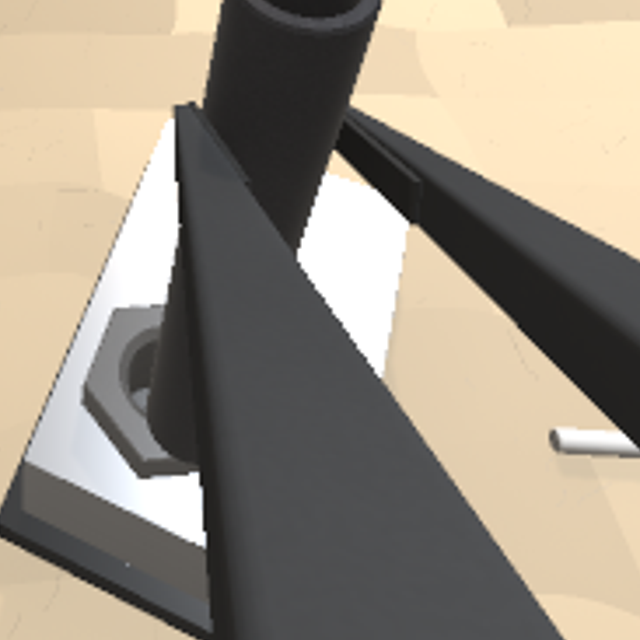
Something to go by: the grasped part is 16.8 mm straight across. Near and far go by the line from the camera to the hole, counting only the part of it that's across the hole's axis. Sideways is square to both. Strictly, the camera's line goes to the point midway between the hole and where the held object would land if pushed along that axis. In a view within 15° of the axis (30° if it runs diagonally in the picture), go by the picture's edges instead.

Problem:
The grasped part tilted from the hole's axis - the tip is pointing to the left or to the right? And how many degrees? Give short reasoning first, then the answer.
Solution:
Tip at (191, 416)
50 mm back along its center line: (229, 270)
If it were straight, that would be at (233, 271)
The difference has a component of 4.3 px to the left
At about 6.97 px/mm, that's 4.3 / 6.97 = 0.6 mm
Its top leans asin(0.6 / 50) = 1° that way, so its tip points to the right
=> right, 1 deg

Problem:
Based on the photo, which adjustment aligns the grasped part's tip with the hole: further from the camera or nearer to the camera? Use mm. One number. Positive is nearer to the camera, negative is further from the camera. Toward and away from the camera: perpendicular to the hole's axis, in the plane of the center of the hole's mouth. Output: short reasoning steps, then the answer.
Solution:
Tip at (191, 416), hole at (172, 375)
Gap along the axis ≈ 10.4 mm
Pushed straight in, it lands at (184, 440)
Its miss has a component of 55.7 px nearer to the camera
Scale that way ≈ 4.95 px/mm
Offset = 55.7 / 4.95 = 11.3 mm
=> -11.3

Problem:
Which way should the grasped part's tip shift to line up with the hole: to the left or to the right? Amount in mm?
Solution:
left, 5.3 mm

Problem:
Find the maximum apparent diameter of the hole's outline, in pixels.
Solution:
93 px

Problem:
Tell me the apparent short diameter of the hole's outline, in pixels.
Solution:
81 px

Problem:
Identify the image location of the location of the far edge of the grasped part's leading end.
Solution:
(202, 374)

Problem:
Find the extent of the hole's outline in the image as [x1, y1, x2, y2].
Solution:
[128, 334, 216, 420]
